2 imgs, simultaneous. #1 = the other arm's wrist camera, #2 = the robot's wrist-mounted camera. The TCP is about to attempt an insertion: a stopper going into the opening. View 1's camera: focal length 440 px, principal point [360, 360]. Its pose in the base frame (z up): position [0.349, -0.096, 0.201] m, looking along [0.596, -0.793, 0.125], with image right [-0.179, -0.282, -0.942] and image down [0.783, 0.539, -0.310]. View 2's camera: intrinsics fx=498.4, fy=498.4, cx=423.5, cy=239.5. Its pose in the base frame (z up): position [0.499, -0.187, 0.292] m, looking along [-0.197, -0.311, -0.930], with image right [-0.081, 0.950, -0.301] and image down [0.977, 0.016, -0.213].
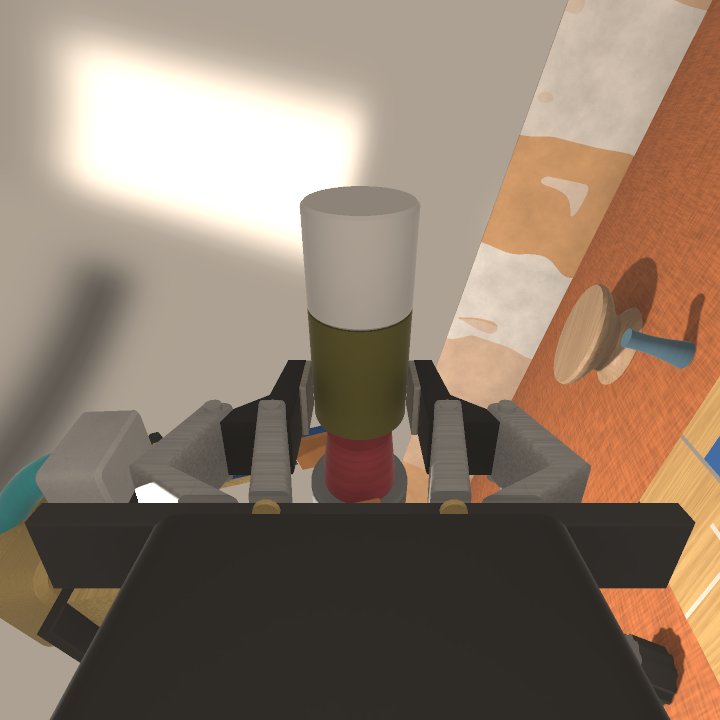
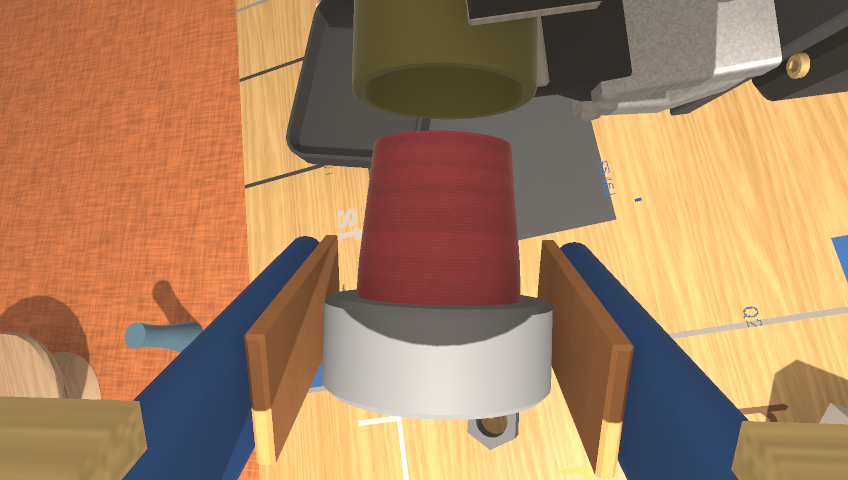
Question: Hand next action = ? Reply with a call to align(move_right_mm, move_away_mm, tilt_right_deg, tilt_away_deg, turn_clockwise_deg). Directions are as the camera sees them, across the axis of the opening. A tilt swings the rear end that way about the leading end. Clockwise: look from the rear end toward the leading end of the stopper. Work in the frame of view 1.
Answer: align(0.2, 0.0, 0, 0, 0)

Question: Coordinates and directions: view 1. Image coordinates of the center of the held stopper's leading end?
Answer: [359, 427]

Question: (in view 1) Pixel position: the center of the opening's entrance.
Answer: [360, 409]

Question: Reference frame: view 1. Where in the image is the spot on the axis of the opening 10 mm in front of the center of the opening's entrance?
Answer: [360, 429]

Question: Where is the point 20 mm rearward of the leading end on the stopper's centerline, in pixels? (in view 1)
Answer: [359, 465]

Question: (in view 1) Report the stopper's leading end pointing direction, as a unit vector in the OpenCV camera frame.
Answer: [0.00, -0.82, -0.57]

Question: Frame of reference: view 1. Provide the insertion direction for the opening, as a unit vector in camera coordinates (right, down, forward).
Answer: [0.00, -0.83, -0.56]

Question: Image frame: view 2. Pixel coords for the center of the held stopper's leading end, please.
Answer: [442, 146]

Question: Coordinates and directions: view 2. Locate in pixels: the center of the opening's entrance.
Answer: [443, 96]

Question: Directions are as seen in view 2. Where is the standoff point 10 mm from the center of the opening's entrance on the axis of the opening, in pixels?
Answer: [442, 152]

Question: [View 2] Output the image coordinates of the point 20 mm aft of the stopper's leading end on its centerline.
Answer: [439, 261]

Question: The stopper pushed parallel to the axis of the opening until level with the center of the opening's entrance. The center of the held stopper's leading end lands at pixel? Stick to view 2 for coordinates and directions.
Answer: [443, 95]

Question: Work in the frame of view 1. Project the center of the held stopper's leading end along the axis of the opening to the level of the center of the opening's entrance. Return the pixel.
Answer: [359, 409]
